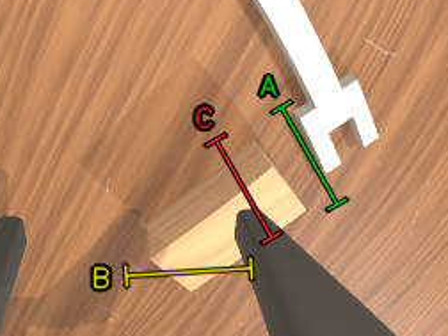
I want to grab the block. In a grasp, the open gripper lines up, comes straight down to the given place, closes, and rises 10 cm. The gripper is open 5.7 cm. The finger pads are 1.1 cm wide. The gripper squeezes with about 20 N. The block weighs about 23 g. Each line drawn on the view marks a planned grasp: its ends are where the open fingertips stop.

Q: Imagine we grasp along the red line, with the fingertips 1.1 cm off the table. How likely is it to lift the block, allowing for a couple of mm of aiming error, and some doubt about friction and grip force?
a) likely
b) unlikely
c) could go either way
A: a
